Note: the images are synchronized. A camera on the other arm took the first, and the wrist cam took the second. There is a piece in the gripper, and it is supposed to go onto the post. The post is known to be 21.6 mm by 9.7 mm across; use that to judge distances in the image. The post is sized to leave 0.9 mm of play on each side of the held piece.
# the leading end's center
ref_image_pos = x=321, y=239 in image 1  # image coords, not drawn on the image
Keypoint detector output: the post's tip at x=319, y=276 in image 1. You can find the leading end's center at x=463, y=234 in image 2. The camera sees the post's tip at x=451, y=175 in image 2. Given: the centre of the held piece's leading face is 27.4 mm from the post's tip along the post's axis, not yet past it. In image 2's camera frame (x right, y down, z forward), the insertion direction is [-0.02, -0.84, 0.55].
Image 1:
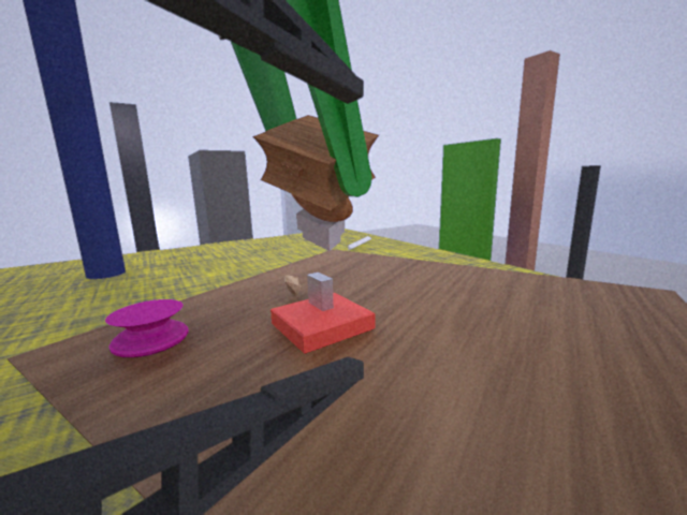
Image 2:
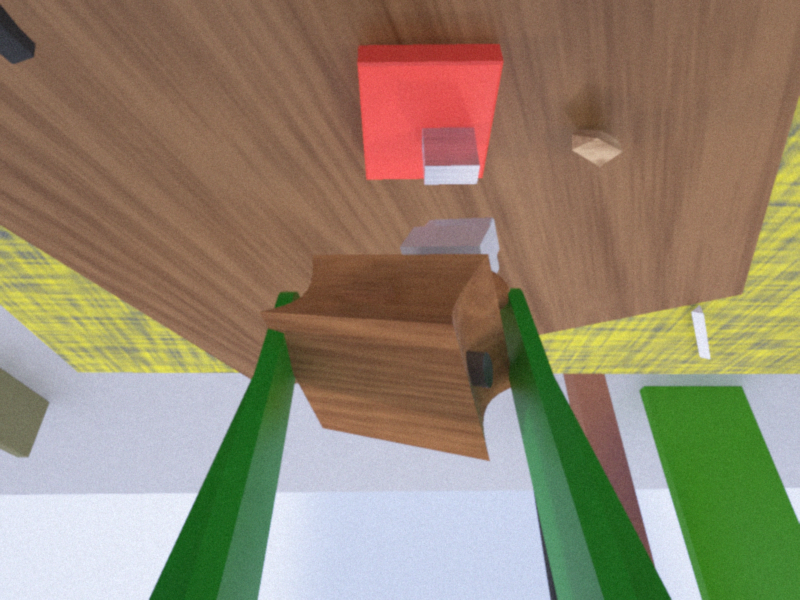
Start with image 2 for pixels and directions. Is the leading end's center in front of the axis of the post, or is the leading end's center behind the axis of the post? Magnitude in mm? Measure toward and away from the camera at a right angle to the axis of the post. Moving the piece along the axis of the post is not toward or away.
Behind, 5.1 mm
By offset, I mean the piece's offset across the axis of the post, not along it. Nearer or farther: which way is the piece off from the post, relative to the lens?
Farther
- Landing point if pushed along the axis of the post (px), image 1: x=323, y=274
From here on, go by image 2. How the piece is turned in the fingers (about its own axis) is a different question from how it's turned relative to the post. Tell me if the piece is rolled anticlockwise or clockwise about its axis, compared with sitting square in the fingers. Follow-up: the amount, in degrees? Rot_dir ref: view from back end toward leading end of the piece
Anticlockwise, 16.4°
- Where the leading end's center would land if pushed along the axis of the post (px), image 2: x=457, y=183
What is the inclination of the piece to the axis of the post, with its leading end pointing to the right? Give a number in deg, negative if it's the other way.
21.3
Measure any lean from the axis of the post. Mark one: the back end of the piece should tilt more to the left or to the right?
right
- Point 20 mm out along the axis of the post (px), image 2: x=455, y=211
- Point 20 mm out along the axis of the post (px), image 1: x=318, y=250
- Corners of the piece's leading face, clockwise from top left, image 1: x=302, y=237, x=314, y=228, x=341, y=241, x=329, y=251
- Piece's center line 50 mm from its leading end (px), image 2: x=414, y=319
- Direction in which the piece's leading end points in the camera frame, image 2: [0.39, -0.62, 0.68]
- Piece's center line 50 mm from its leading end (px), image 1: x=318, y=179
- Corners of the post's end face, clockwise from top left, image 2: x=425, y=166, x=479, y=165, x=476, y=183, x=424, y=184
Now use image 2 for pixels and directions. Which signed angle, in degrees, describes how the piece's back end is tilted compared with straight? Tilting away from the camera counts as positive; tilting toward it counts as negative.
-18.8°
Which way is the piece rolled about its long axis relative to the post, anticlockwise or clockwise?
Anticlockwise
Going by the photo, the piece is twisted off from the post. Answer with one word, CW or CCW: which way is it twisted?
CCW
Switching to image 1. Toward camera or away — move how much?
4.9 mm toward the camera.
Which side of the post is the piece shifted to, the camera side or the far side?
The far side, 4.9 mm.
